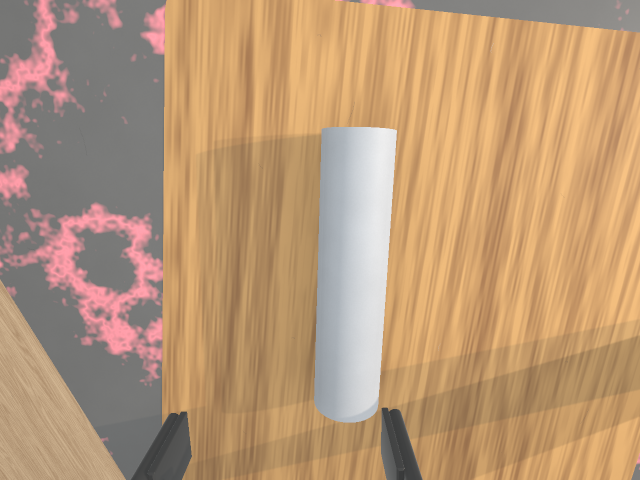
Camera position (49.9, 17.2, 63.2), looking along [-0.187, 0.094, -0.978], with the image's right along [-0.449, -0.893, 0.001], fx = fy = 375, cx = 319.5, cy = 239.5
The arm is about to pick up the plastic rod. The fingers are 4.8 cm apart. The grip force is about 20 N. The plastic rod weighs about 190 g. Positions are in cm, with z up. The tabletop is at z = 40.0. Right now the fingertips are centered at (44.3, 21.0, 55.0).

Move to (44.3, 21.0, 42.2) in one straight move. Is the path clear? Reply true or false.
false

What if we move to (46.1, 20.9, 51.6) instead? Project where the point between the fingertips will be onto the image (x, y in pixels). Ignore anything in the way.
(272, 315)

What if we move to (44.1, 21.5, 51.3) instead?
(285, 365)

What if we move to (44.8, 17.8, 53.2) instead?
(381, 330)
